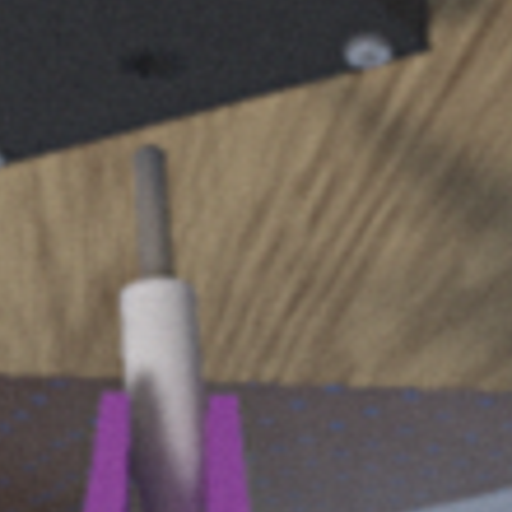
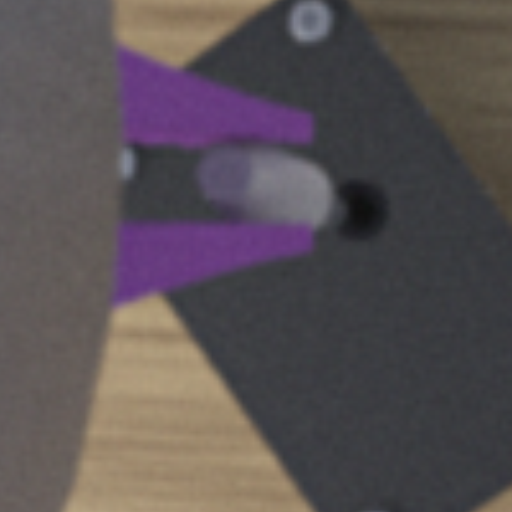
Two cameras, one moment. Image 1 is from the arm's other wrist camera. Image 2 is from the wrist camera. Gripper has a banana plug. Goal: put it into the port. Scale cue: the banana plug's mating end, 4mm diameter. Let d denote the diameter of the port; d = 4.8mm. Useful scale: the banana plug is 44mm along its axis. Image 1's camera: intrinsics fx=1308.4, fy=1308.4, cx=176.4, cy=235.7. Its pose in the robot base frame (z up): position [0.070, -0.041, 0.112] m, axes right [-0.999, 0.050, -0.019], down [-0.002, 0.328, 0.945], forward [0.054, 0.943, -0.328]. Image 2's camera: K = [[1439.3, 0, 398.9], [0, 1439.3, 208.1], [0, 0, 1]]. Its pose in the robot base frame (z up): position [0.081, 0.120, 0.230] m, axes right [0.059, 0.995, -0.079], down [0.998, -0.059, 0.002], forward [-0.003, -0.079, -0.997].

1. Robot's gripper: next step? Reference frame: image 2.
Swing the banana plug's back end 6° to the right and 5° toward the bottom of the picture, pivoting on its tip. Move the banana plug 2 mm to the right. Then push it straight in.
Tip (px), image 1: (149, 150)
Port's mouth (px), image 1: (152, 64)
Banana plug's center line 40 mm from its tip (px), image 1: (171, 491)
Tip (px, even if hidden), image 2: (332, 211)
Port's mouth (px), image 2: (358, 210)
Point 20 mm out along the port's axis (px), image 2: (340, 211)
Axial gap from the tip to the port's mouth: 12 mm
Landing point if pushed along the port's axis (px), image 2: (343, 210)
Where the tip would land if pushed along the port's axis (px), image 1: (152, 57)
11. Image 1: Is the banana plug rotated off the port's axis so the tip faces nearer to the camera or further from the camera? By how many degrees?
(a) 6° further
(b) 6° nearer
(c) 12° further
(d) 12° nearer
a
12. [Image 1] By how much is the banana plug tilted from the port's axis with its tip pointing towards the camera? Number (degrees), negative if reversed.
-6
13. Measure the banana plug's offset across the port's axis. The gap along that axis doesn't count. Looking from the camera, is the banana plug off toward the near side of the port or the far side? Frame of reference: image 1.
Near side
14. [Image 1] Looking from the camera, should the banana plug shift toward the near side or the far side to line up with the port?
Far side
